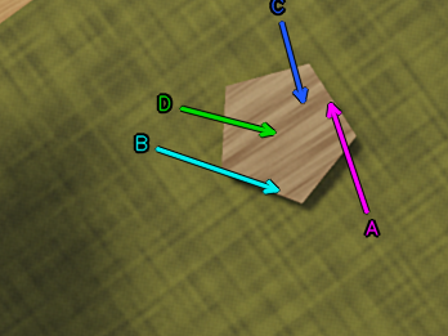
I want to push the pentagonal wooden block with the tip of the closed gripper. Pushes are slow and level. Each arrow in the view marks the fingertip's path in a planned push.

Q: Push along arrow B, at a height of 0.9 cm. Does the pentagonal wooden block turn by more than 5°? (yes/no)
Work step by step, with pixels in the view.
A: The push goes from [157, 149] to [276, 190].
In the view, it goes mostly right.
The center of mass is at [283, 132].
The push's line passes below the center of mass.
Pushing right, below the center of mass, turns it counterclockwise.
Answer: yes
